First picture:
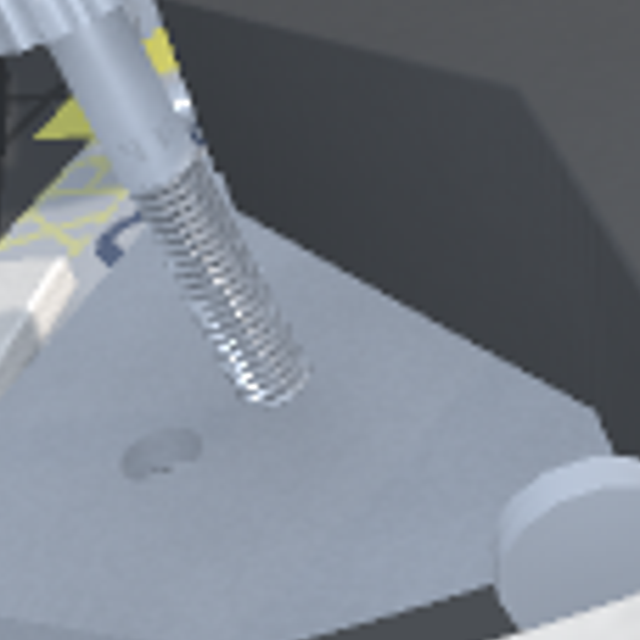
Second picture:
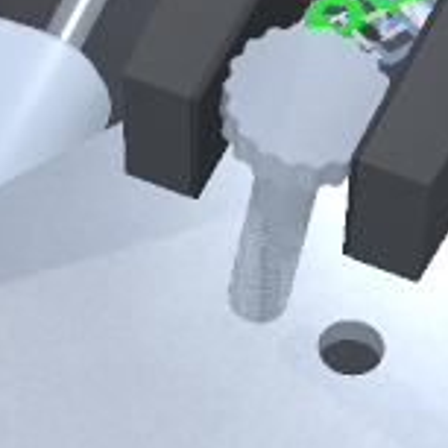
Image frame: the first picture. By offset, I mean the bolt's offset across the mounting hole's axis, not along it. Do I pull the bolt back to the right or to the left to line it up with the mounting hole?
left
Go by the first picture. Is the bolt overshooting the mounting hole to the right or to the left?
right
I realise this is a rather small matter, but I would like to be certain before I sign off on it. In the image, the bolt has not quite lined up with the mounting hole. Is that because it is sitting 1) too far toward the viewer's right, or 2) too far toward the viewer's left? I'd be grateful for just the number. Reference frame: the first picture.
1
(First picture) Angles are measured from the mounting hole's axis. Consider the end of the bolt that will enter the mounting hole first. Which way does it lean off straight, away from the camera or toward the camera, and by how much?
Toward the camera, 5.2°
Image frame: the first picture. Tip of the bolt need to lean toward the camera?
No
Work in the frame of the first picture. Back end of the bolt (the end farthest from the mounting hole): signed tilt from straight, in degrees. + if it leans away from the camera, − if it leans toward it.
5.2°
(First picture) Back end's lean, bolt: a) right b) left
b
